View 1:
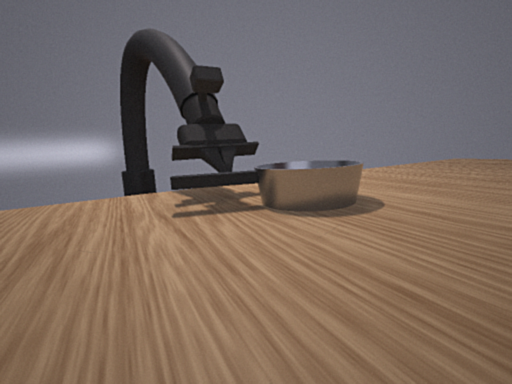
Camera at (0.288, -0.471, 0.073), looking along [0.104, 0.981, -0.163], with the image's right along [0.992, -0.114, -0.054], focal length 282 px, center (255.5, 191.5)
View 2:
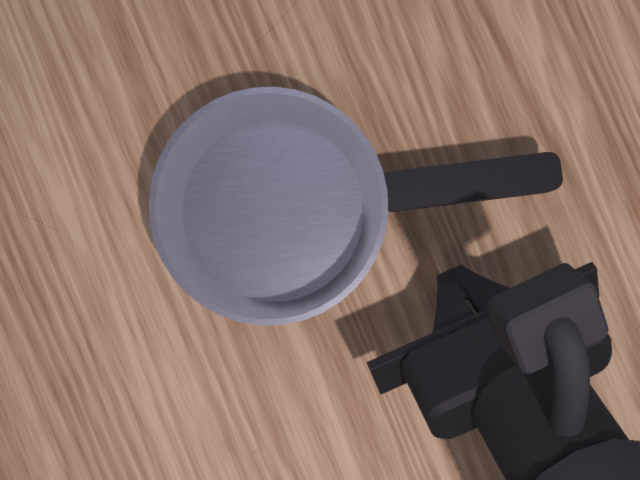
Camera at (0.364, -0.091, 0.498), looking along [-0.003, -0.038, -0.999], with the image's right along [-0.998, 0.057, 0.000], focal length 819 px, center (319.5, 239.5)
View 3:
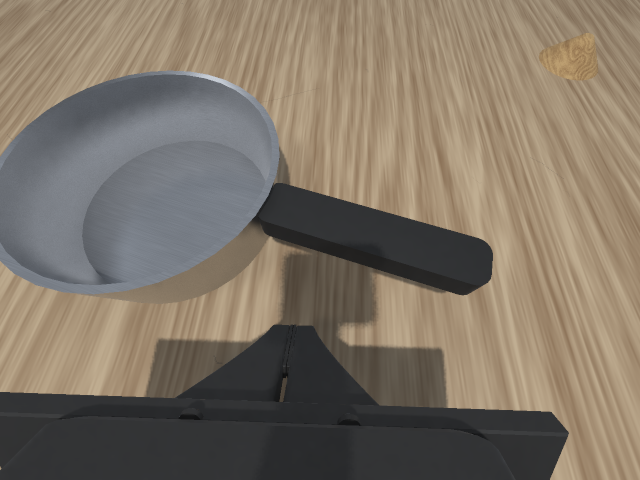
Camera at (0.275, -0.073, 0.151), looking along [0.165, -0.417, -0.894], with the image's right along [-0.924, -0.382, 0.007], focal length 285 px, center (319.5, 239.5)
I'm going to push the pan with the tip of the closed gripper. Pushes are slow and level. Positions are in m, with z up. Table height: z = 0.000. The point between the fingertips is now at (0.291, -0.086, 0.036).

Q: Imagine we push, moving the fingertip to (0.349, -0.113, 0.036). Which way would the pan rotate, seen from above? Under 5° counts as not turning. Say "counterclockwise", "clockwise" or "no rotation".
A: no rotation

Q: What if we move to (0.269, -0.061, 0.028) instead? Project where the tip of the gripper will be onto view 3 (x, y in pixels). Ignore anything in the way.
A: (319, 423)

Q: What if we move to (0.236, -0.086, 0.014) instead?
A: (414, 389)
